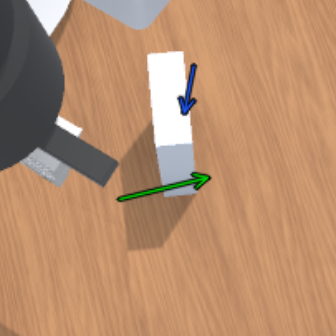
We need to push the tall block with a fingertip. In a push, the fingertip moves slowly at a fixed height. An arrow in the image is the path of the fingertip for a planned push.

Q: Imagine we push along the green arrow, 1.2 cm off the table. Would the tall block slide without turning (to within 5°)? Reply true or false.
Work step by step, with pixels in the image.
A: The push goes from [119, 199] to [207, 177].
In the image, it goes mostly right.
The center of mass is at [173, 127]. Projected to the push's height, it's at [175, 145].
The push's line passes below the center of mass.
Pushing right, below the center of mass, turns it counterclockwise.
Answer: false
